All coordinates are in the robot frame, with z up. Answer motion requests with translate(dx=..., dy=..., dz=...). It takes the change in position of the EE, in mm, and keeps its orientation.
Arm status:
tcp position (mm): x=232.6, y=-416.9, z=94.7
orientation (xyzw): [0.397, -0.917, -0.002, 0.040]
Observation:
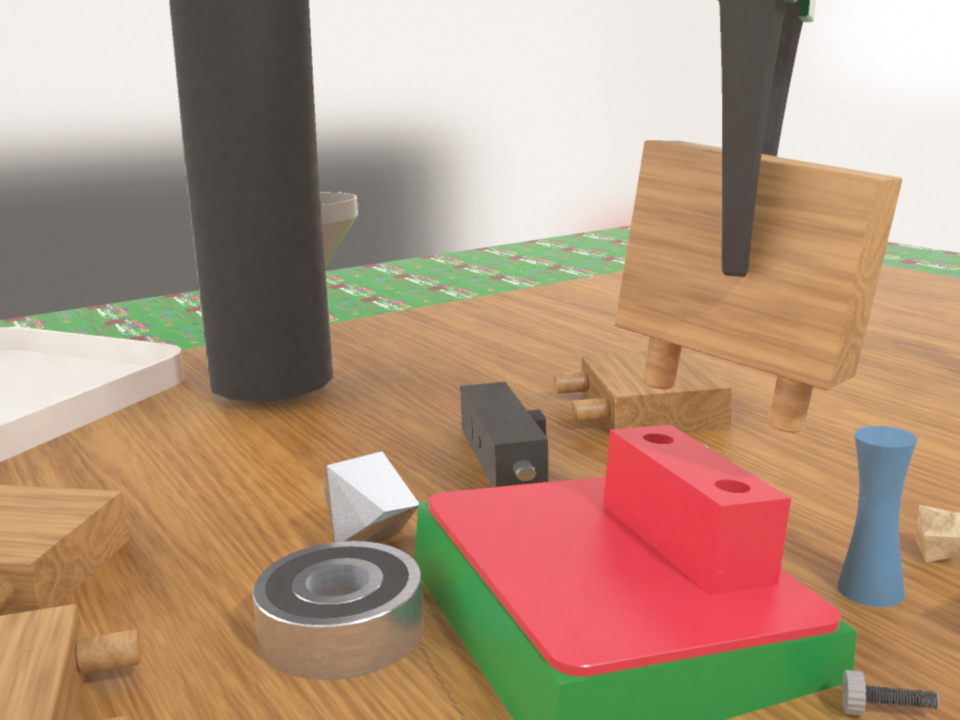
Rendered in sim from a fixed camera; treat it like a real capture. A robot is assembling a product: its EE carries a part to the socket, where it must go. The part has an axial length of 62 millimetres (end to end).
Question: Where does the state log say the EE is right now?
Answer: x=232.6, y=-416.9, z=94.7

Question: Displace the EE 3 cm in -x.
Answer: translate(dx=-30.0, dy=0.0, dz=0.0)
